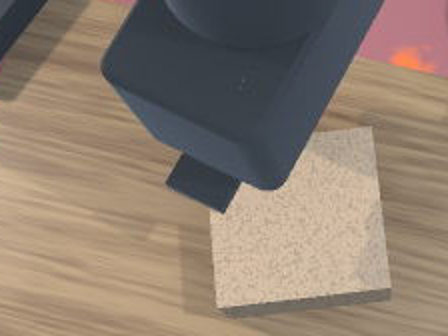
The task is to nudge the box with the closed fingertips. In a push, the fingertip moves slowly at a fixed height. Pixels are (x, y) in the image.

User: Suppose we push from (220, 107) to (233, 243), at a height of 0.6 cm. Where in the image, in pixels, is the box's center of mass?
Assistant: (300, 225)

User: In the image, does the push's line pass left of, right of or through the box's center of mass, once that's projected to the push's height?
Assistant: Left of it

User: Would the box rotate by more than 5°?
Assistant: Yes.
